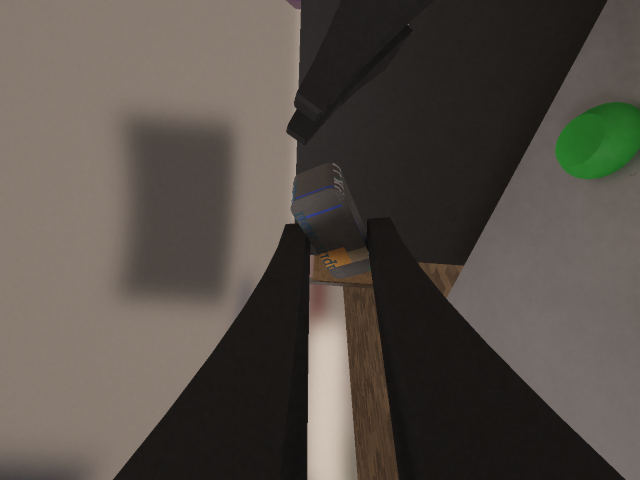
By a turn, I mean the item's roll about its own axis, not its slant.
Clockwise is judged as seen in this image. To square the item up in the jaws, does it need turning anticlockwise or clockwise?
clockwise
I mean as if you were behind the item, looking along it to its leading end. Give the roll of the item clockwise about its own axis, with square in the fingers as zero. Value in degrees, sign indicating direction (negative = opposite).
-18
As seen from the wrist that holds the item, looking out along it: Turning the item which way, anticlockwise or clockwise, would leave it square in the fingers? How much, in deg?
clockwise, 18°
